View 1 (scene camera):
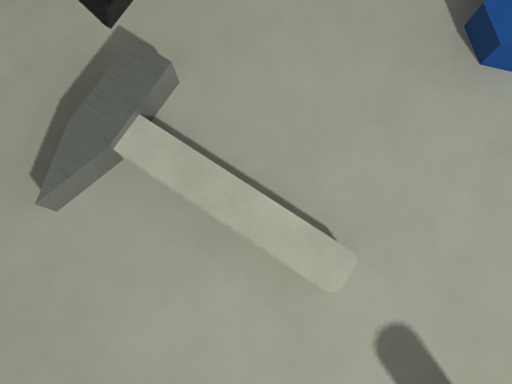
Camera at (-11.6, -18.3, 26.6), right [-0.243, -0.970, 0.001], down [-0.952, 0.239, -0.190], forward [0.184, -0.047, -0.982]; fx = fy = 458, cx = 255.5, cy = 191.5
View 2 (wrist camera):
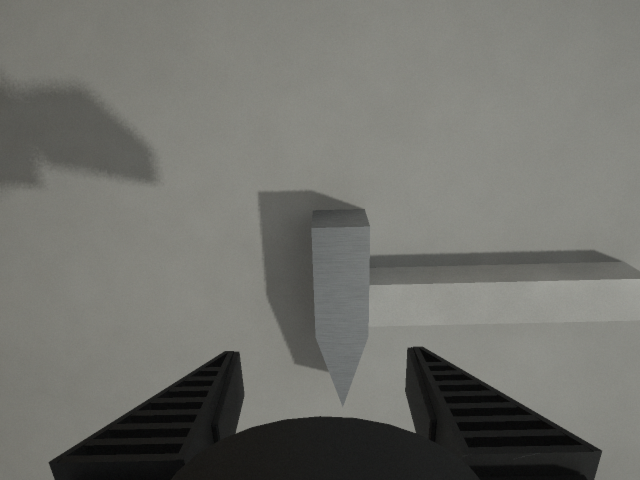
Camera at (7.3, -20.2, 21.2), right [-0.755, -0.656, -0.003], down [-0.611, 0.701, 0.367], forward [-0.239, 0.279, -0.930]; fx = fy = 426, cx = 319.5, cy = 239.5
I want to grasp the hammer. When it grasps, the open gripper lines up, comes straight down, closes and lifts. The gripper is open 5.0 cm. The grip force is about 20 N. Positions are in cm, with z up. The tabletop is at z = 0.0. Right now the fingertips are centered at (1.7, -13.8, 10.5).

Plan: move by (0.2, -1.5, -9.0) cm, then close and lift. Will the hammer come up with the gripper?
Yes.
